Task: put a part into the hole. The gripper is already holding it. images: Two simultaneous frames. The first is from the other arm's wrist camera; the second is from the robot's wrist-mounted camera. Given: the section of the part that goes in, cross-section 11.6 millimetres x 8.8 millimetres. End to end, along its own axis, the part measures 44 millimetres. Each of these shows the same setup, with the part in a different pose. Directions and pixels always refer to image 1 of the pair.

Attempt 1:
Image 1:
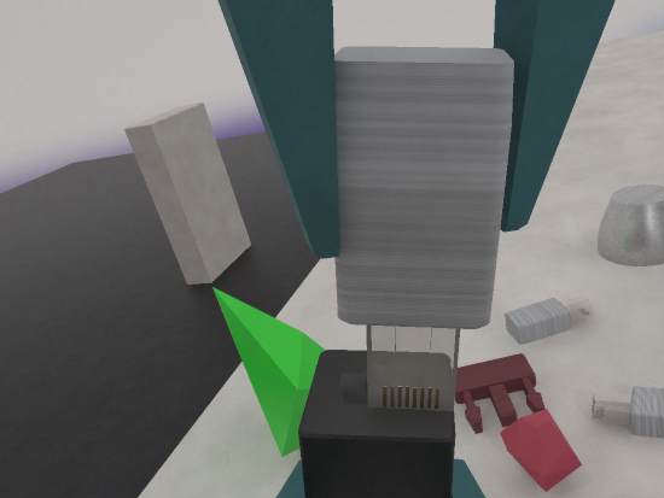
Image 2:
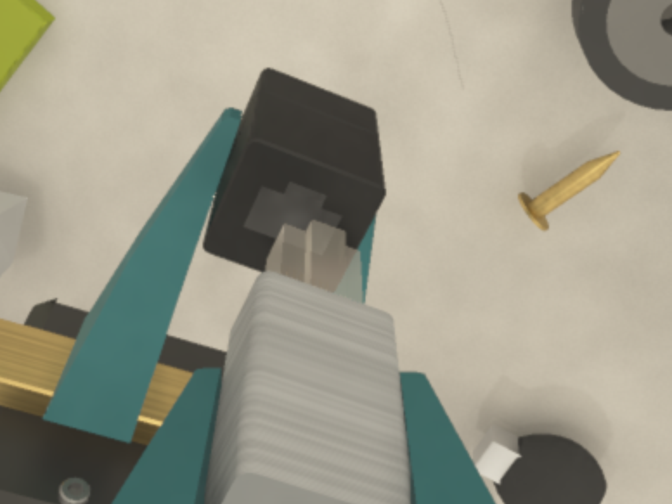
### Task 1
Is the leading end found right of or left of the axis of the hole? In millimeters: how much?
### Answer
right, 4 mm
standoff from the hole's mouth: 2 mm

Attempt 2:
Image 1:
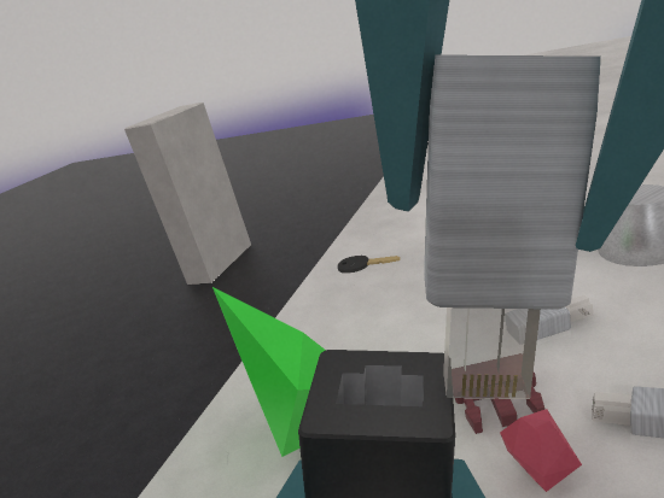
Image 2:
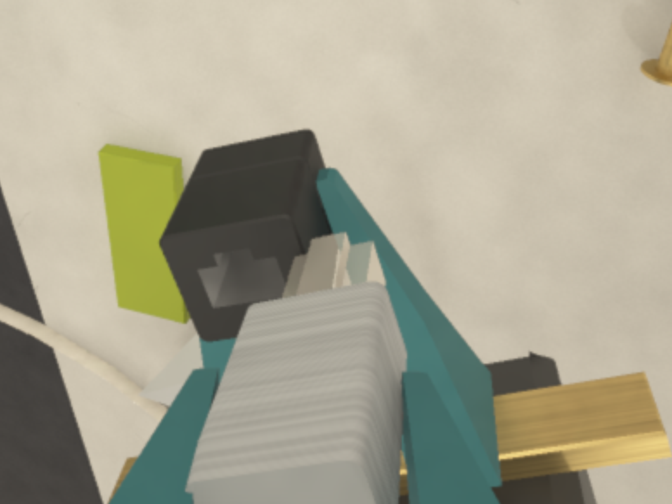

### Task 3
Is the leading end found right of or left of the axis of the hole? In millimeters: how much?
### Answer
right, 15 mm
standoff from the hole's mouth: 1 mm

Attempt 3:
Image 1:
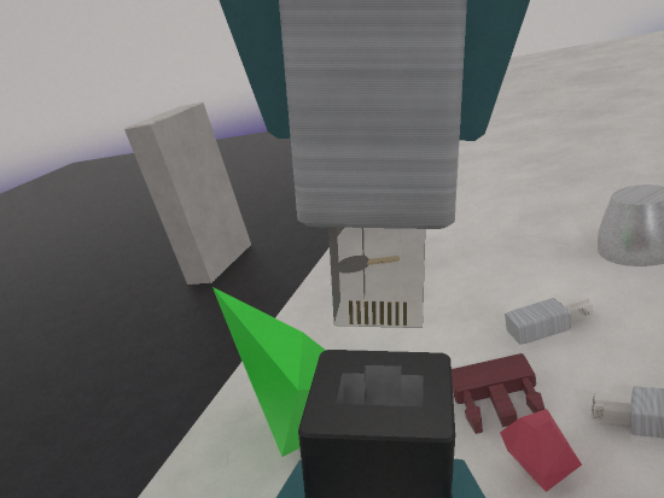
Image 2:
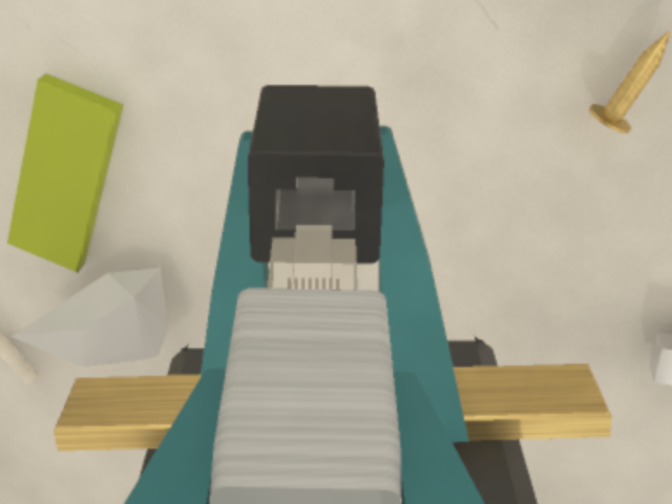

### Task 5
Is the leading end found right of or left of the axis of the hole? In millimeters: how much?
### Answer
0 mm
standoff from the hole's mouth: 13 mm

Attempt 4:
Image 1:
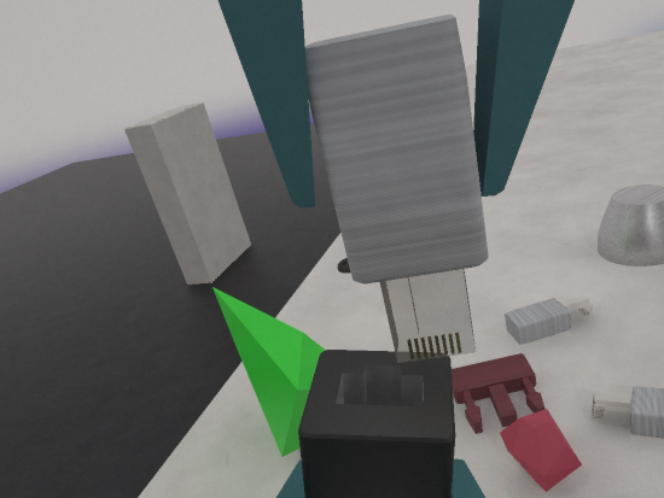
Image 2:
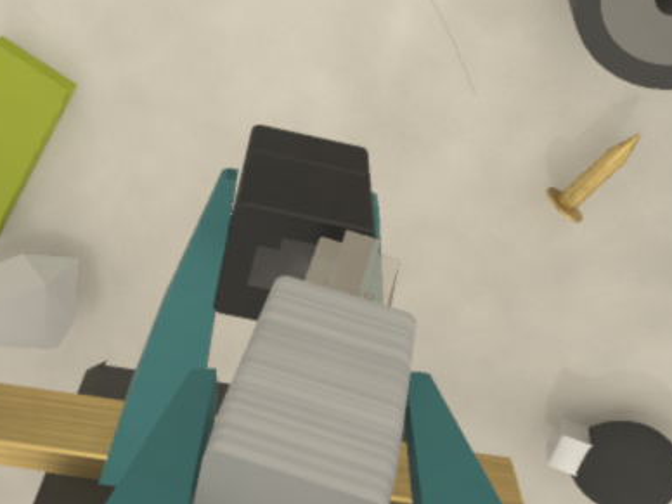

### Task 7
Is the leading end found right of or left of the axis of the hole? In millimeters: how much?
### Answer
right, 8 mm
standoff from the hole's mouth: 4 mm
